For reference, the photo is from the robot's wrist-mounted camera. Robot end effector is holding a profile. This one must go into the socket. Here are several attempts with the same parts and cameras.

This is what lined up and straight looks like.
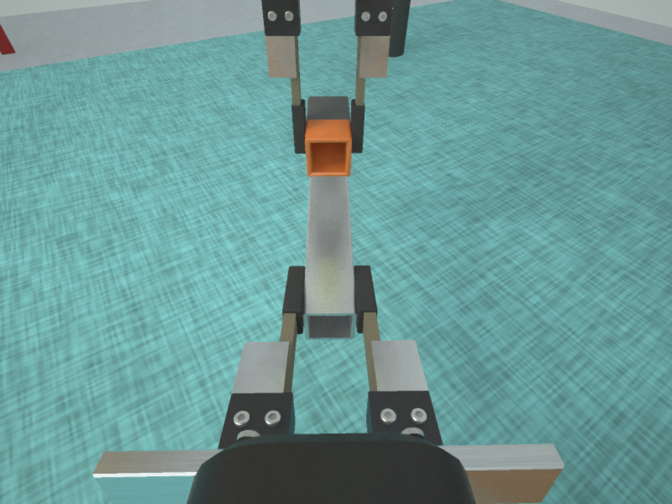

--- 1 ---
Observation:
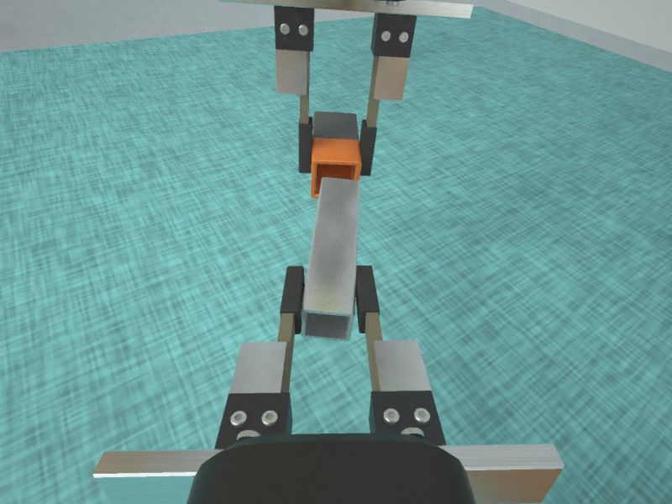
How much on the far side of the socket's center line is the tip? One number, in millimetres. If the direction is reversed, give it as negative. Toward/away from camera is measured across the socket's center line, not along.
1.0
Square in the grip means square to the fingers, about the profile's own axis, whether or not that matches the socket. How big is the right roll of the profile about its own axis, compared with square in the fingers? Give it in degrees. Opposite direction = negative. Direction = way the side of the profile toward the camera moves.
3.6
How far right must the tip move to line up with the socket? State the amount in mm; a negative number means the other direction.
-2.1
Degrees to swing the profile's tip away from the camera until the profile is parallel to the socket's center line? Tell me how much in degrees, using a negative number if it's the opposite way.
-1.9
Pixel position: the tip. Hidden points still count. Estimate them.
(339, 193)
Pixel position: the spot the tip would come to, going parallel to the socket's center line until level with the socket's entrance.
(339, 182)
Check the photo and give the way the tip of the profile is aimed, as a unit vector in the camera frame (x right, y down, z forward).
[0.07, -0.73, 0.67]

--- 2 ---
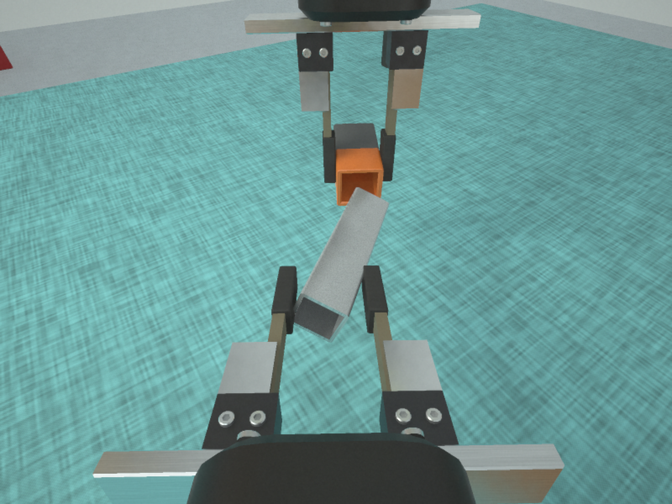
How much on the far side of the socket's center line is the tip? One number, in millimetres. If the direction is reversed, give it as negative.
-1.3
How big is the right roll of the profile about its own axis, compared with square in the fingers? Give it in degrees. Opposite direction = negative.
20.8
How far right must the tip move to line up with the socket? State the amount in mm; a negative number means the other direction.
-2.1
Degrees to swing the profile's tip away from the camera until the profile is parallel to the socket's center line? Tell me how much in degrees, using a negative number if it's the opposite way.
-12.0
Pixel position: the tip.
(365, 208)
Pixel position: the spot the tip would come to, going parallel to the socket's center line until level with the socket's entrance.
(362, 186)
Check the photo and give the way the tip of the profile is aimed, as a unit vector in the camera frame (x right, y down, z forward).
[0.29, -0.61, 0.74]
